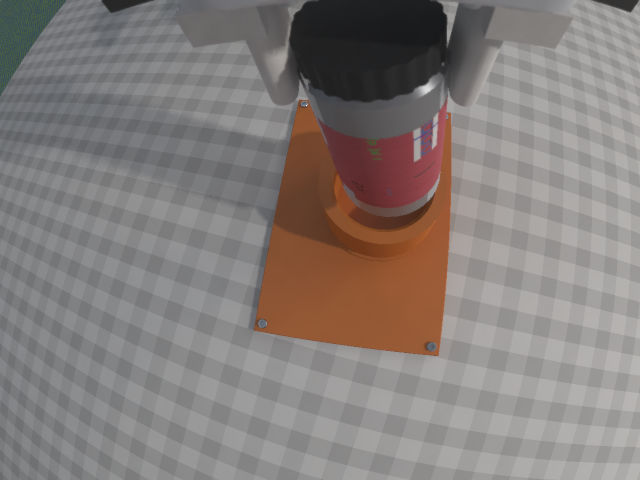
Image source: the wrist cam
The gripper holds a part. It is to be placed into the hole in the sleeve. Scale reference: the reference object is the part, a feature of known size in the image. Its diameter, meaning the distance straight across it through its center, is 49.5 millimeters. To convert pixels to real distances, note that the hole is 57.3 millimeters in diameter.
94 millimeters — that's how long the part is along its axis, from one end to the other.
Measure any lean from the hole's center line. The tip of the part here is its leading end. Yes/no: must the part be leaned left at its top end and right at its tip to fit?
no
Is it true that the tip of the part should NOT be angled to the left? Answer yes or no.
no
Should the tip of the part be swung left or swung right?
It should be swung left.
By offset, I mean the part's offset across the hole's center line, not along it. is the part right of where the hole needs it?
yes
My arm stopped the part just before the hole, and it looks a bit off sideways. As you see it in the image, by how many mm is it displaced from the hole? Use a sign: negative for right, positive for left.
-3 mm
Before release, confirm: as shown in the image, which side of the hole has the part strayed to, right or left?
Right
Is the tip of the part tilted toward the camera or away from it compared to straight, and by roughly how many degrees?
Toward the camera, 2.4°
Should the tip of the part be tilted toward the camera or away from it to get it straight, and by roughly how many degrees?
Away from the camera, 2.4°
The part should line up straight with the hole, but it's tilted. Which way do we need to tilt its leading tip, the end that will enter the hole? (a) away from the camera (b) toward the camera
a
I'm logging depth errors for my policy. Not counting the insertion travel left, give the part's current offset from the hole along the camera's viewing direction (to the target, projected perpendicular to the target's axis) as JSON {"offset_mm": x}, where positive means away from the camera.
{"offset_mm": -7}
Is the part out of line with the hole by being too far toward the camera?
Yes
